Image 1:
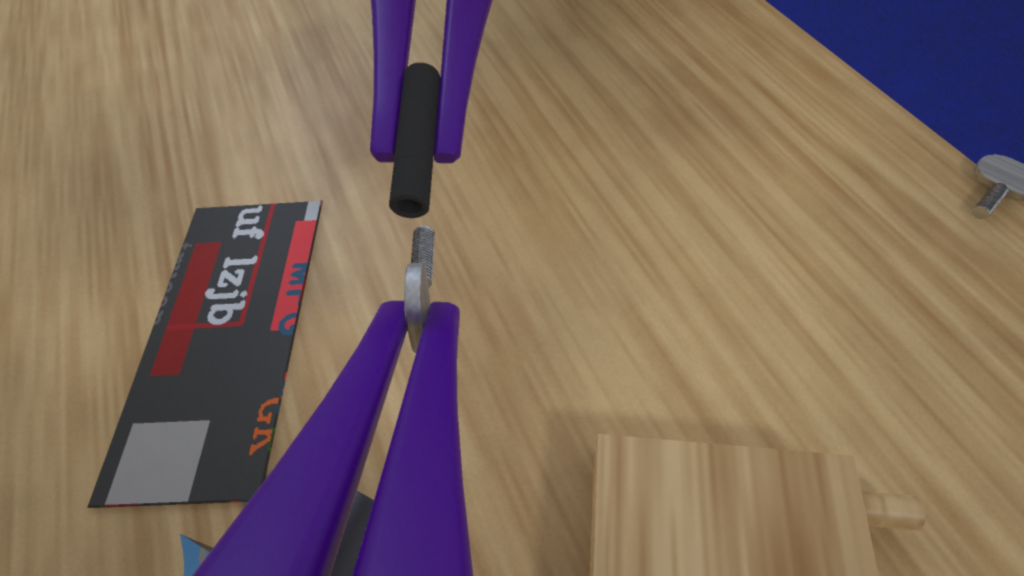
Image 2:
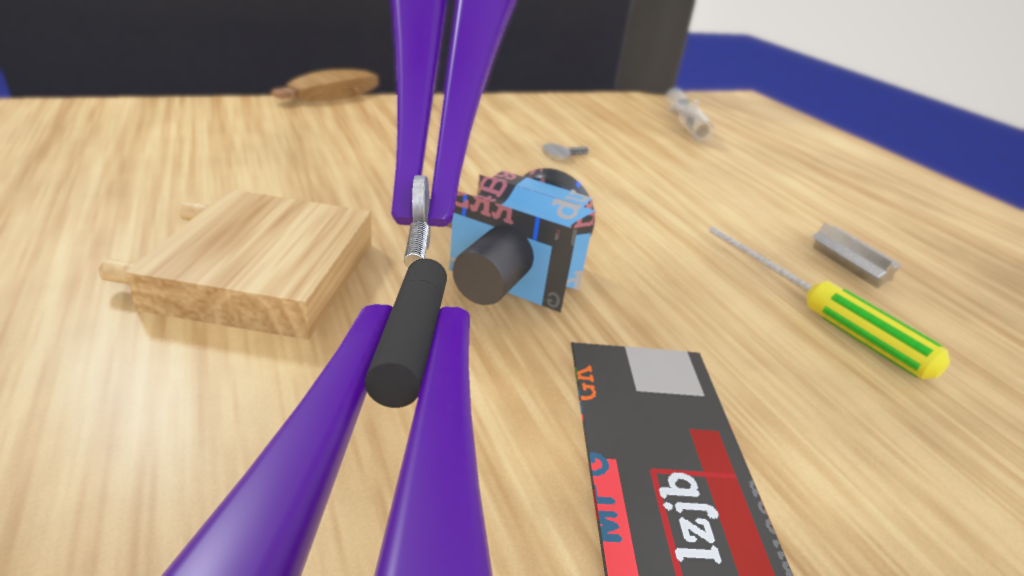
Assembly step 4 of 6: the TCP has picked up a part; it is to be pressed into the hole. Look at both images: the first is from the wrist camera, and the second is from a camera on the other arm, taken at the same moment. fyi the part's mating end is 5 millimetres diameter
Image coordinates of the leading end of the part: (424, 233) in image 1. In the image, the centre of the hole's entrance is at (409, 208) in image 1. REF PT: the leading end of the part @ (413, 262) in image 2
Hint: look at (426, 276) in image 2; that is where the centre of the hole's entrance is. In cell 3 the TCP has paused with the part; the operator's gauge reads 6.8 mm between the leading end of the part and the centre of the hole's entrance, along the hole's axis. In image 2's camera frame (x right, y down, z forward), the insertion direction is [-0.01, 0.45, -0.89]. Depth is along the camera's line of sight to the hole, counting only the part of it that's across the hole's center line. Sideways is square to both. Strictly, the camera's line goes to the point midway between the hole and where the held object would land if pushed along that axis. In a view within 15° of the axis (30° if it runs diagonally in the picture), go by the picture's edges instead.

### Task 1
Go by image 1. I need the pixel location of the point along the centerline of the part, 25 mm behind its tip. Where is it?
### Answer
(417, 322)

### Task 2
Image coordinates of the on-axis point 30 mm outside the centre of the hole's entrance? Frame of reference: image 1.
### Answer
(396, 328)

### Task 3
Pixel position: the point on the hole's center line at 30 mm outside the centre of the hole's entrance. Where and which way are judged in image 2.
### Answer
(441, 228)

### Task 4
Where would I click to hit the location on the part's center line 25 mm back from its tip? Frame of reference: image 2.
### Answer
(423, 206)

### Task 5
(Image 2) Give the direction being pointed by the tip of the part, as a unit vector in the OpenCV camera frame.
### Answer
[0.03, 0.64, -0.77]

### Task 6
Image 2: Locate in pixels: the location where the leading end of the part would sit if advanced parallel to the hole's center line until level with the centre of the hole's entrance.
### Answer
(409, 274)

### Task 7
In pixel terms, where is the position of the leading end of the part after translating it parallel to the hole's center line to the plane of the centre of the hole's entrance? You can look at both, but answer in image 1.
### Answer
(426, 207)

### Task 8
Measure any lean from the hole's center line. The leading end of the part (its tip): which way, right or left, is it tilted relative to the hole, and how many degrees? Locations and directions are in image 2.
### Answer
Right, 6°

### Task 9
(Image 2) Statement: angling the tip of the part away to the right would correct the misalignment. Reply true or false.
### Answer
false

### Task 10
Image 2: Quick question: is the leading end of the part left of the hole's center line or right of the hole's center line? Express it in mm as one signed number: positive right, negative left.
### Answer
-3.9

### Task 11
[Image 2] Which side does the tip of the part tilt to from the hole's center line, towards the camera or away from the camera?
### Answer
away

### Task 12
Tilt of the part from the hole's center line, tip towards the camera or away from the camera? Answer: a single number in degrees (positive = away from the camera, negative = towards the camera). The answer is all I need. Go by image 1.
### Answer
13
